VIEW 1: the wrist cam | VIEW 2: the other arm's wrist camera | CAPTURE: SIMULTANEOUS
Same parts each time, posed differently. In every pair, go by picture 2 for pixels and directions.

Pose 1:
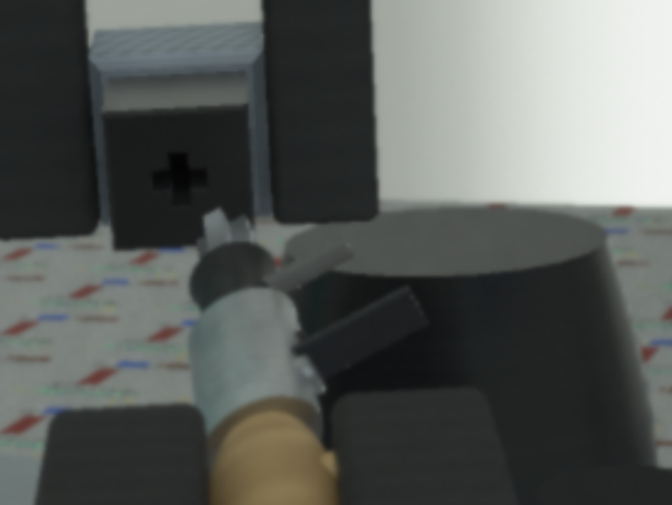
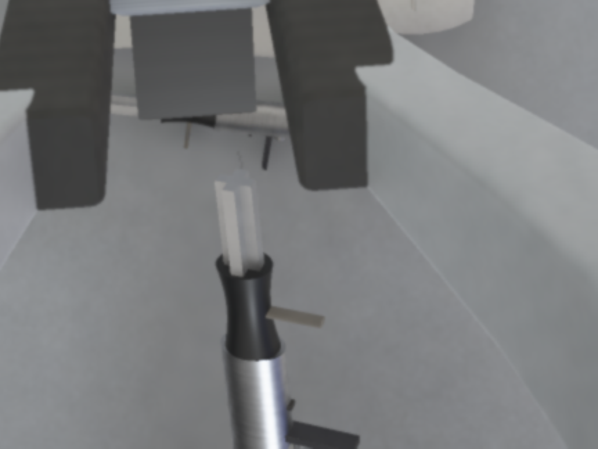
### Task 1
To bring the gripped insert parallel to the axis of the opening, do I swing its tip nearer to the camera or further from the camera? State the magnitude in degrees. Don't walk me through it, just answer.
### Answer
0 deg

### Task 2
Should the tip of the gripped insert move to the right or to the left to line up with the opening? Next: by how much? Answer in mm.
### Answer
left, 3.4 mm

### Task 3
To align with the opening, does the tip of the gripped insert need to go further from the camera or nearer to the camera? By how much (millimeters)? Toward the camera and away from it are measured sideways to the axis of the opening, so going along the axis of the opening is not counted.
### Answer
nearer, 1.1 mm

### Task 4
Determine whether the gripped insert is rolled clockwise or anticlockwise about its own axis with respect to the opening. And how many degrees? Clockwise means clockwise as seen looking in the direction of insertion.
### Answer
anticlockwise, 25 deg
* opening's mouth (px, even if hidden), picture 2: (195, 88)
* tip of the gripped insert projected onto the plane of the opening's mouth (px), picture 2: (229, 80)

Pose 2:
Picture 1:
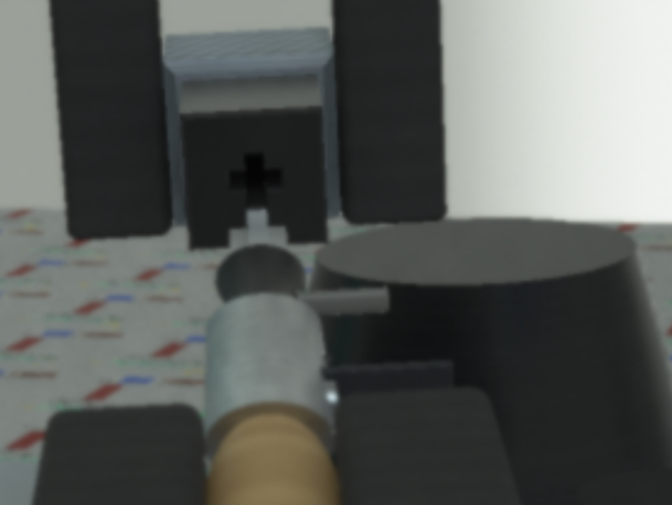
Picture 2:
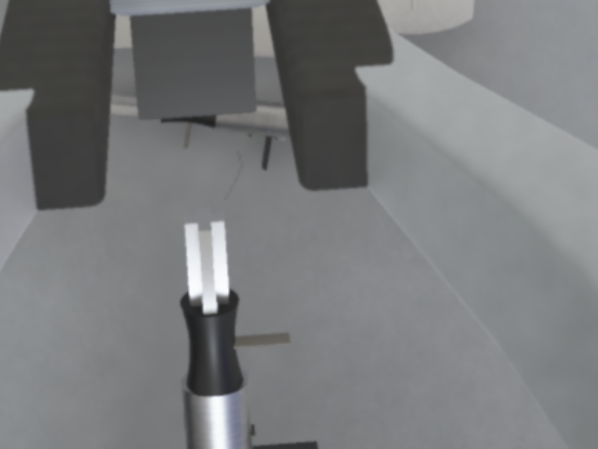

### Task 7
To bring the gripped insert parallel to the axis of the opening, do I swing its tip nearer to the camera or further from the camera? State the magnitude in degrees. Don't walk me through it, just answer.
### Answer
0 deg

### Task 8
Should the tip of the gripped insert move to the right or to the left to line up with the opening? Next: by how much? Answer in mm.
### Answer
0.0 mm

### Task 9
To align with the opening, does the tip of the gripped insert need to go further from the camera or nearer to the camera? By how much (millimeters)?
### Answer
0.0 mm

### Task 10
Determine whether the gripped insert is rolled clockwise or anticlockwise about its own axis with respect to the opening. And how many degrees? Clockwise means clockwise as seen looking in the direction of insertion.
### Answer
0 deg
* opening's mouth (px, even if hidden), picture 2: (195, 88)
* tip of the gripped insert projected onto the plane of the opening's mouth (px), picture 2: (195, 88)
